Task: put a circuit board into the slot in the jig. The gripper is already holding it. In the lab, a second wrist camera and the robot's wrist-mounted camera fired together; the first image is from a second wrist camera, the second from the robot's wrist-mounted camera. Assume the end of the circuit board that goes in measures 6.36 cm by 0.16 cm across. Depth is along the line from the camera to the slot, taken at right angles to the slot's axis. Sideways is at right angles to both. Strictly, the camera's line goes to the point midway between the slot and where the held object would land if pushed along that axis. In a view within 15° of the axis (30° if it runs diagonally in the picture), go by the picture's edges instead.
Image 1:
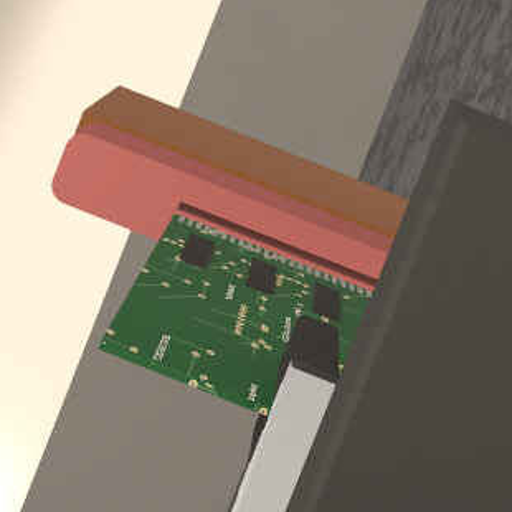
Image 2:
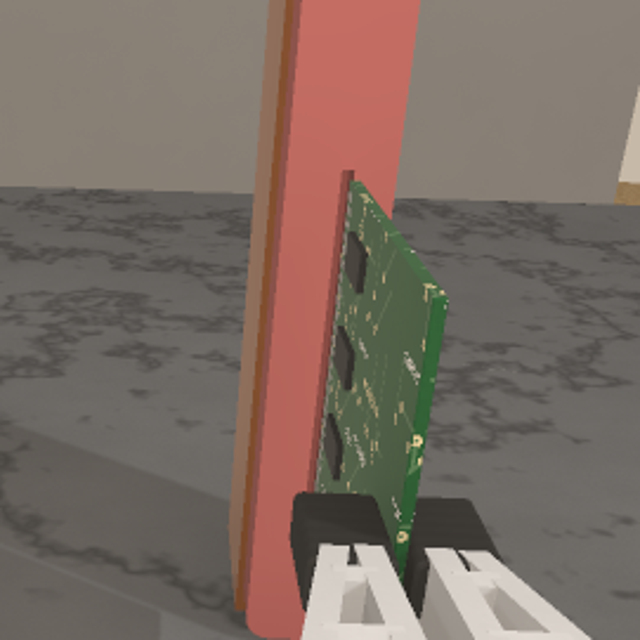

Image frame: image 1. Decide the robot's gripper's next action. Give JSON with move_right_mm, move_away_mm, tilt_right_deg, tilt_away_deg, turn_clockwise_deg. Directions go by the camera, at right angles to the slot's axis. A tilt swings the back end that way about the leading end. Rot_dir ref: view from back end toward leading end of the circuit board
{"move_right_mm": 0.0, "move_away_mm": 0.0, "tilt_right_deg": 0, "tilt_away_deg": 0, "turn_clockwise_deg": 0}
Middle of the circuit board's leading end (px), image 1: (307, 269)
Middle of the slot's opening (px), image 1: (308, 256)
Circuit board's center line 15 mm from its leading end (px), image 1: (304, 296)
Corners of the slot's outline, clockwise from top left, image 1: (183, 202), (436, 302), (433, 310), (180, 210)
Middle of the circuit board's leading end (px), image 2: (331, 381)
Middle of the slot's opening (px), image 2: (326, 365)
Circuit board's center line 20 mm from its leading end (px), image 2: (348, 430)
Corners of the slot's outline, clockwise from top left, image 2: (341, 174), (354, 175), (313, 530), (302, 529)
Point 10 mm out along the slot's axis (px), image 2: (333, 387)
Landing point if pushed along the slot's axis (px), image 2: (326, 366)
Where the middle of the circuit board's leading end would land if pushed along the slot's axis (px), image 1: (308, 256)
